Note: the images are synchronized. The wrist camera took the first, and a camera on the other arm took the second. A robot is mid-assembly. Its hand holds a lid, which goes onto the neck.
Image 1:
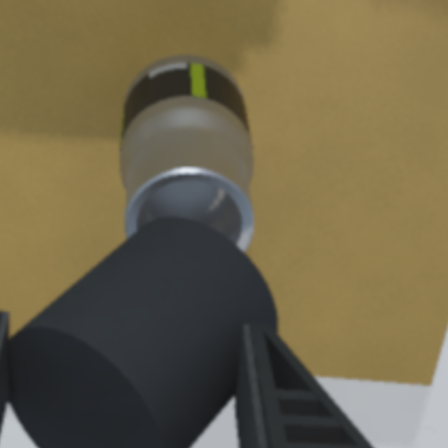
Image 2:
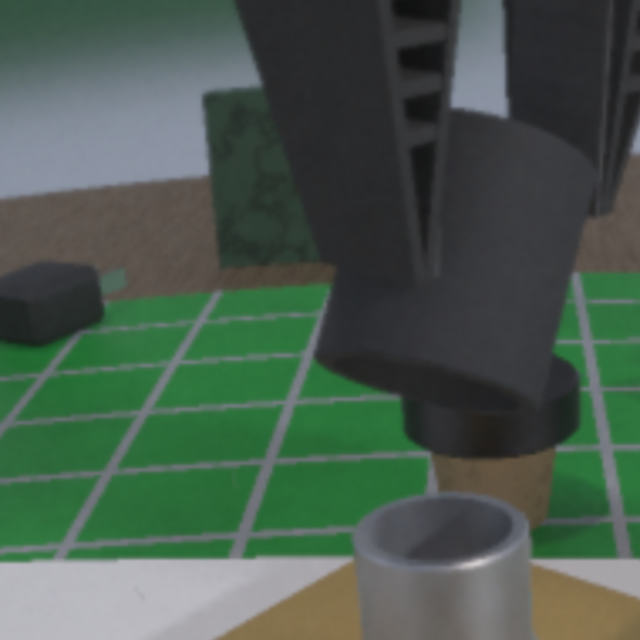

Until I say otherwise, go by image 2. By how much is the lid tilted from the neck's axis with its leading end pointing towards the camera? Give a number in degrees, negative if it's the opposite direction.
30

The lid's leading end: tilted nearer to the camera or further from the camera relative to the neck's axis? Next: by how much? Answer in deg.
Nearer, 30 degrees

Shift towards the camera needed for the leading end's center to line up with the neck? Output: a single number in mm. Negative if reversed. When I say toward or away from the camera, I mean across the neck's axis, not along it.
-0.8

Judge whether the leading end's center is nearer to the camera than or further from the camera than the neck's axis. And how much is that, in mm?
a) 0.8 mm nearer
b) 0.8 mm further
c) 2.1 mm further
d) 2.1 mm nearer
a

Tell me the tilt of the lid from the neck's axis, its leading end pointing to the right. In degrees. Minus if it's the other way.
-17

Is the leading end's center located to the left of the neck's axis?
Yes

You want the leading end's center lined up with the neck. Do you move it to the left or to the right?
Right
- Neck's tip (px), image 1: [189, 226]
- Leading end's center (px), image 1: [200, 294]
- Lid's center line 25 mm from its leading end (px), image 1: [90, 404]
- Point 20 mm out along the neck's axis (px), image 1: [192, 305]
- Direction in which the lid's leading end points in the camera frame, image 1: [0.57, -0.42, 0.71]
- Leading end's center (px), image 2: [425, 385]
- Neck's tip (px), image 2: [440, 527]
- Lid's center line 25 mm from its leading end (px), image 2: [480, 170]
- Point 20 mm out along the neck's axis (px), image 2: [430, 360]
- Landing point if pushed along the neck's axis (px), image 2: [434, 531]
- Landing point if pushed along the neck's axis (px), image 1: [196, 226]

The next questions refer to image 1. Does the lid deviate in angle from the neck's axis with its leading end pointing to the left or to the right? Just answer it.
Right

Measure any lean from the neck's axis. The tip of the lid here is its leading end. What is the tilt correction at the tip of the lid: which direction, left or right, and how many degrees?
Left, 34°

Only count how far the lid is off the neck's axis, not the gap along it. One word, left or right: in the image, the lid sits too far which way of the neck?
right

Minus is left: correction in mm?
-1.1 mm
